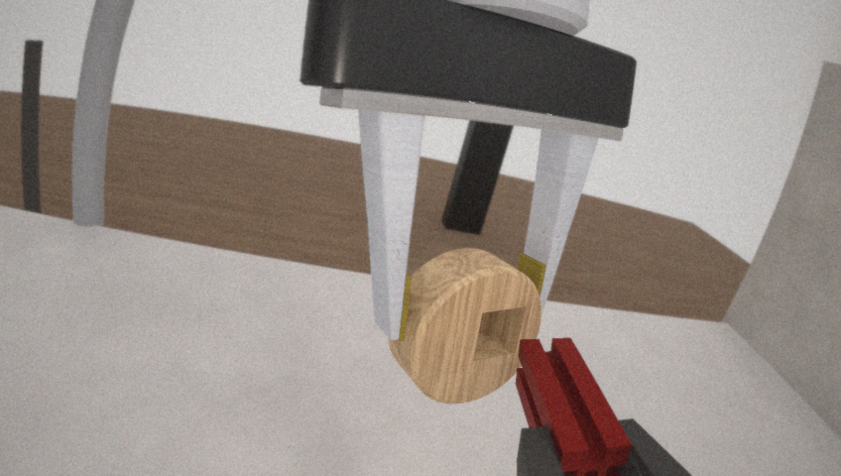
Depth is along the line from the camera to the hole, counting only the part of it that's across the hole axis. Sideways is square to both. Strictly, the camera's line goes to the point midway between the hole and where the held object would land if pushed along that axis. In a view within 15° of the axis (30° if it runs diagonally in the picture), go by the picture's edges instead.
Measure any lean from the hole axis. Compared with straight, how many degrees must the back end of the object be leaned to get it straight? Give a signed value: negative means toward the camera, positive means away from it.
+23°
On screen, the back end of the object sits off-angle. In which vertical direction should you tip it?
Up
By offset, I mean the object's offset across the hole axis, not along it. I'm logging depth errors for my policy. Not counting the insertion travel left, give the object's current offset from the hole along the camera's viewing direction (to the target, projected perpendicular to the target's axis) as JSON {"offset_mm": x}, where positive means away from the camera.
{"offset_mm": 13.9}
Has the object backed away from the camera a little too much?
Yes
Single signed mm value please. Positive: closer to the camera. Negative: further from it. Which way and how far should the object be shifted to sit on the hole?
13.9
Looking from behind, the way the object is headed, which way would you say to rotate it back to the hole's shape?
Clockwise.
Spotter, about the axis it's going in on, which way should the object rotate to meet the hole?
Clockwise
